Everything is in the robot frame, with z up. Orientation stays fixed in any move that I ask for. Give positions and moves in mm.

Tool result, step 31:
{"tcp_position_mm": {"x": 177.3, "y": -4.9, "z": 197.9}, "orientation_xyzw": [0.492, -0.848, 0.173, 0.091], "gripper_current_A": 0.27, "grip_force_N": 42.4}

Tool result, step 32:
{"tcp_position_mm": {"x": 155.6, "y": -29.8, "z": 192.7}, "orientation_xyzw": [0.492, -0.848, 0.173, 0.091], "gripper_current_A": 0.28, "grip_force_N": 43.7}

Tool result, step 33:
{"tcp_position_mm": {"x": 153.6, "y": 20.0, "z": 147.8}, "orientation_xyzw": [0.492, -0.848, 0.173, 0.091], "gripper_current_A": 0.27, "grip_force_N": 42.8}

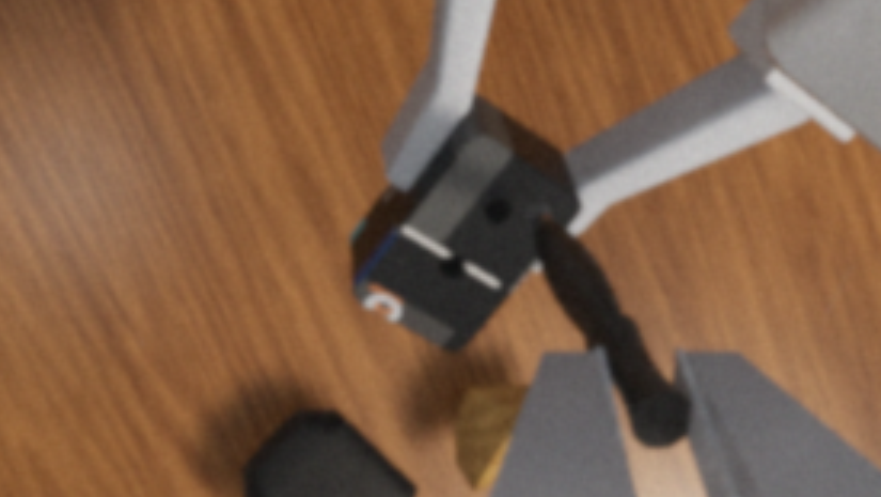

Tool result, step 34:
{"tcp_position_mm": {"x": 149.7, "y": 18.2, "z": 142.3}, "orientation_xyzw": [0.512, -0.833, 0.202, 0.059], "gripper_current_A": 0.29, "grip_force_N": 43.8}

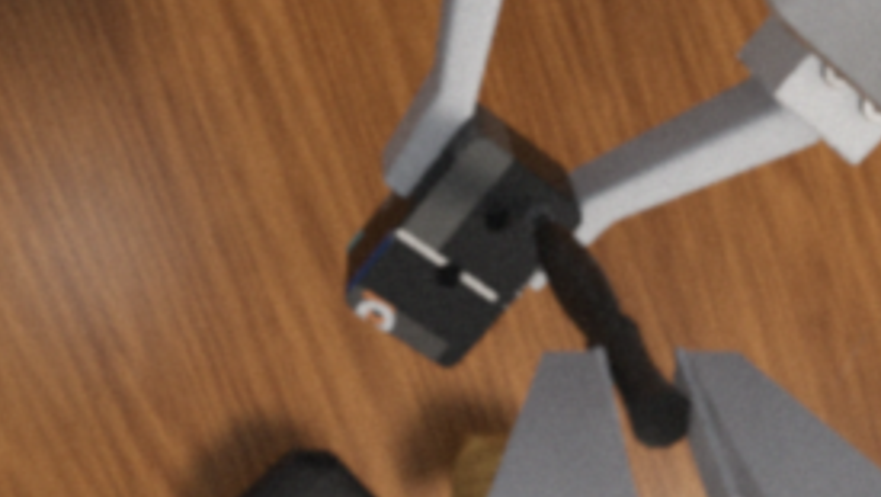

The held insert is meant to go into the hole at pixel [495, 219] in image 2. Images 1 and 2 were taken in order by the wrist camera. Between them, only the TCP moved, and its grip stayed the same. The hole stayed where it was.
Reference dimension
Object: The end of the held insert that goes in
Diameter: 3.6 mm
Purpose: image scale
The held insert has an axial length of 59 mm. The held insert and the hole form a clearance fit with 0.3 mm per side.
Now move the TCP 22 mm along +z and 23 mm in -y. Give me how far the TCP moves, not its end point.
{"x": 0.0, "y": -23.0, "z": 22.0}

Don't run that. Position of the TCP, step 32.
{"x": 155.6, "y": -29.8, "z": 192.7}
